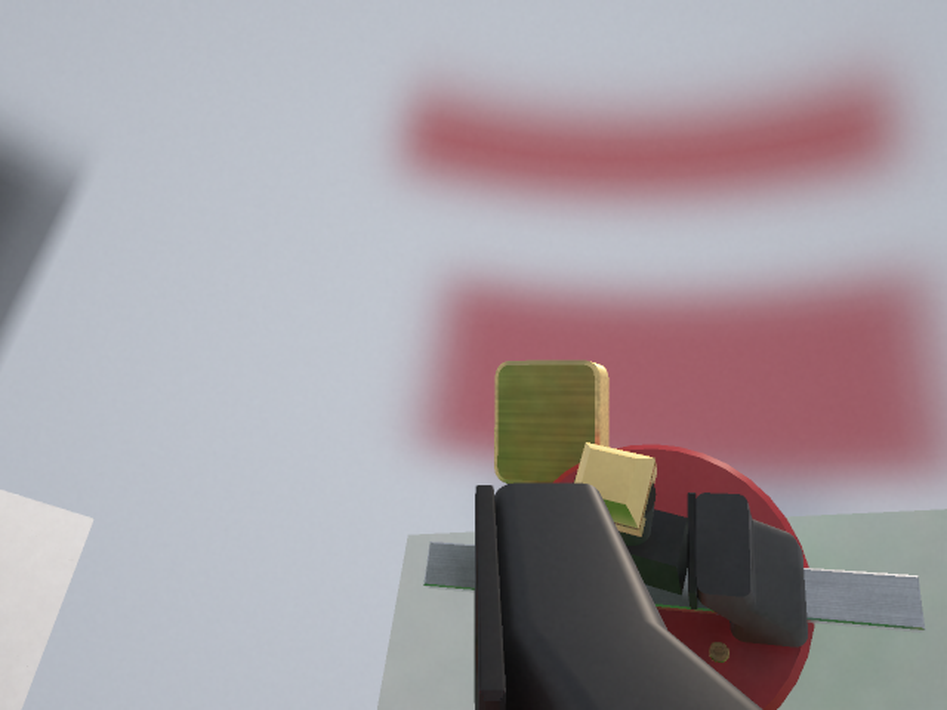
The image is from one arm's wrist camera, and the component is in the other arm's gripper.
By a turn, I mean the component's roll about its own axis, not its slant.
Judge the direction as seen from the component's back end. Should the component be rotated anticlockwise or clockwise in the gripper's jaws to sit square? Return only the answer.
clockwise

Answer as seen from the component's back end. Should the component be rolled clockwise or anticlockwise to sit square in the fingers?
clockwise
